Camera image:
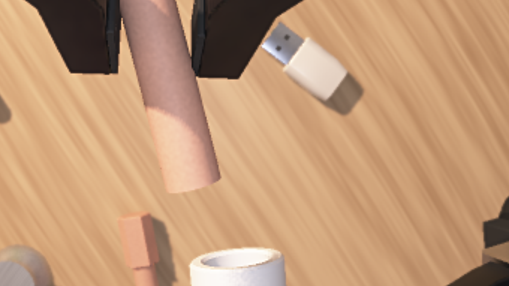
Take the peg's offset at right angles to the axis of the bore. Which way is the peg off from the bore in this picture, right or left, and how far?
Left, 5.3 mm
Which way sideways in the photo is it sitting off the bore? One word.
left
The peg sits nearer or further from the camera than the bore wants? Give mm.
Further, 8.9 mm.
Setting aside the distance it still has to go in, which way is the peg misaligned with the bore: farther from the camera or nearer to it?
Farther
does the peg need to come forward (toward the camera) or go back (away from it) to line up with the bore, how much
forward, 8.9 mm
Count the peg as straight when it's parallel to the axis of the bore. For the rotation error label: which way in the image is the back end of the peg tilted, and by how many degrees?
Left, 9°
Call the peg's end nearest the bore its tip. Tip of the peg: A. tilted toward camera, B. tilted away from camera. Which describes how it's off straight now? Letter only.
B
